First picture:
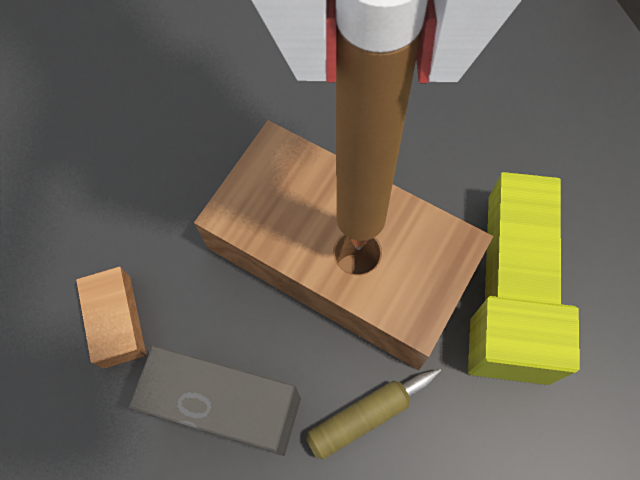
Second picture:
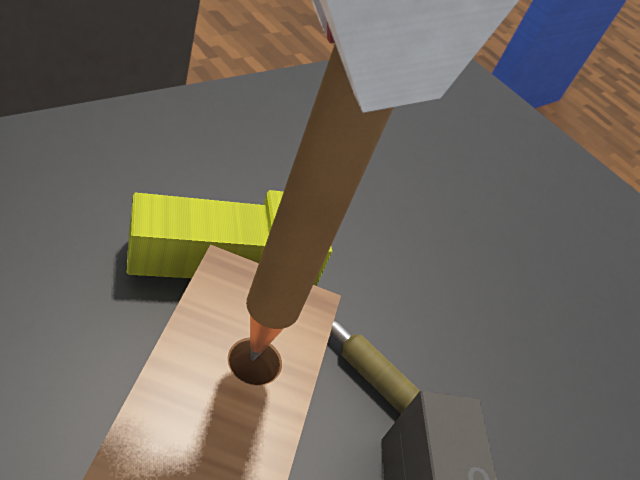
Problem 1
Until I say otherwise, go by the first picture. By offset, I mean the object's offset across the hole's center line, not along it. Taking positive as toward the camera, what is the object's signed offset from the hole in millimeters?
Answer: -1 mm
